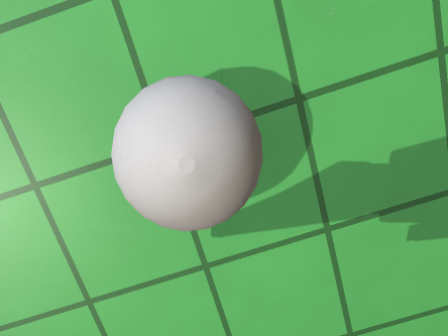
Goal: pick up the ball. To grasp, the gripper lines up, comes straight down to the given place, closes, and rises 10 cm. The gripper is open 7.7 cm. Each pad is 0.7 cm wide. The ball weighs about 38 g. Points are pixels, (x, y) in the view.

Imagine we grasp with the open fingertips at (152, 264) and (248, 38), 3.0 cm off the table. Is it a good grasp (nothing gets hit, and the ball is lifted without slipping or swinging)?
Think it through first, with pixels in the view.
Way in: clear.
The fingers overlap it by 1.9 cm from their tips.
Width at the pads: 4.7 cm
Once gripped, the pads press on it about 10° from head-on.
Weight: about 38 g
Center of mass: (187, 156), 0.3 cm horizontally from the middle of where it's gripped
The pads can hold that.
Answer: Yes
